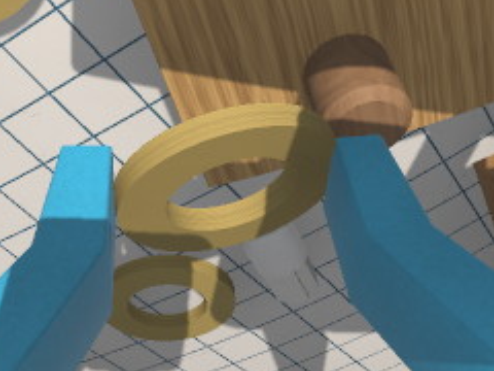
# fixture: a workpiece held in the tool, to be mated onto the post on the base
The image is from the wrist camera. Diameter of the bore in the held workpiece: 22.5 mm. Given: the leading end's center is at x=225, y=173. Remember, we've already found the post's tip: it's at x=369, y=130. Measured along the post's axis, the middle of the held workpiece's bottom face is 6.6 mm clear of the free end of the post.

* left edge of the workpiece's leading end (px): x=118, y=209
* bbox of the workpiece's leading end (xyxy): [112, 101, 332, 229]
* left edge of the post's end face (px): x=332, y=141
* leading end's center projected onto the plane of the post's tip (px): x=222, y=147
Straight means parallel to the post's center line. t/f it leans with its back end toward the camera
false
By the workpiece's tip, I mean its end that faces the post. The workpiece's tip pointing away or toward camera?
toward
